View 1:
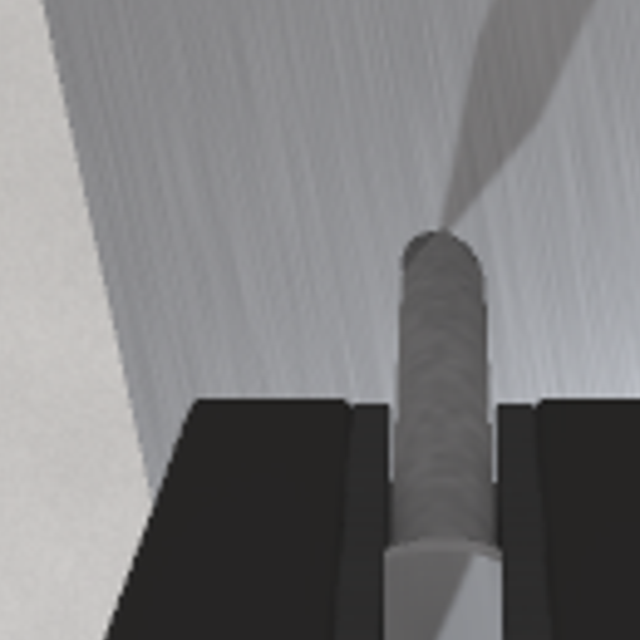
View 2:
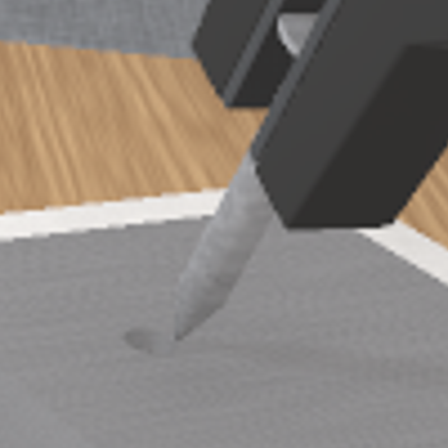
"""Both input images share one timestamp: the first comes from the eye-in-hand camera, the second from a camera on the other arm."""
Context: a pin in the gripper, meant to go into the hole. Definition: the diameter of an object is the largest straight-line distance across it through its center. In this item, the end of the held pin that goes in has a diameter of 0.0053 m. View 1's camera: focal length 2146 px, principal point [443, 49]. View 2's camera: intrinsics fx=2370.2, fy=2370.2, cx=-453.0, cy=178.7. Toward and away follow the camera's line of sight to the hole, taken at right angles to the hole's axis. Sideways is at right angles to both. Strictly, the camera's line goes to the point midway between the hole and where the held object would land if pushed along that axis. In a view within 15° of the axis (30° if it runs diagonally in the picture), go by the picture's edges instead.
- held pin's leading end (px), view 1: [443, 233]
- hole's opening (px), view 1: [441, 272]
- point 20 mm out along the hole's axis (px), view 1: [306, 407]
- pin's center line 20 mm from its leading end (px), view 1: [443, 380]
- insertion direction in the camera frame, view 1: [0.40, -0.31, 0.86]
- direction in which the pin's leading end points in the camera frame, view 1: [0.00, -0.34, 0.94]
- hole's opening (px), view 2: [150, 341]
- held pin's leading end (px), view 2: [177, 338]
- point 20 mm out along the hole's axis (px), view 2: [183, 173]
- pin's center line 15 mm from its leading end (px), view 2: [225, 248]
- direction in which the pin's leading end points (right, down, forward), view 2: [-0.15, 0.68, 0.72]
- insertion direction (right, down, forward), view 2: [-0.07, 0.92, 0.39]
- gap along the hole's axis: 0.3 mm
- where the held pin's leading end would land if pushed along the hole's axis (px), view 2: [176, 341]
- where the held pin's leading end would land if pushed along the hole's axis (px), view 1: [444, 231]
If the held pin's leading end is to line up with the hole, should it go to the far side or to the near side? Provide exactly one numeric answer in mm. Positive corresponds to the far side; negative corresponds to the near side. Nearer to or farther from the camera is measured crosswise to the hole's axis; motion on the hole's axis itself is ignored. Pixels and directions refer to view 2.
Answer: -1.4
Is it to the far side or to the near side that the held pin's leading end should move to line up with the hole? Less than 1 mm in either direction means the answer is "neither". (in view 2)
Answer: near side
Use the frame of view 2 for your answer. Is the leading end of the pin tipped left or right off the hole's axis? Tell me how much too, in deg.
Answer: left, 12°
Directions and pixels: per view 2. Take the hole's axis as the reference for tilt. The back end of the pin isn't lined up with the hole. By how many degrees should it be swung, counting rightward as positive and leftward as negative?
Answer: -12°
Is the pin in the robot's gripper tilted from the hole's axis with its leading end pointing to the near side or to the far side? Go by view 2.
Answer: far side
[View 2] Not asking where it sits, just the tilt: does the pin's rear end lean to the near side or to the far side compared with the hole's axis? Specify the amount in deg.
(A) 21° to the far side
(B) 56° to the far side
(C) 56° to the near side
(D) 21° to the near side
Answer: D
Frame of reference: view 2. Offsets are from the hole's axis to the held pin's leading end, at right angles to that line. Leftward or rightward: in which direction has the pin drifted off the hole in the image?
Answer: Rightward
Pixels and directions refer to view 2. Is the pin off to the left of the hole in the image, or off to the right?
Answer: It's off to the right.
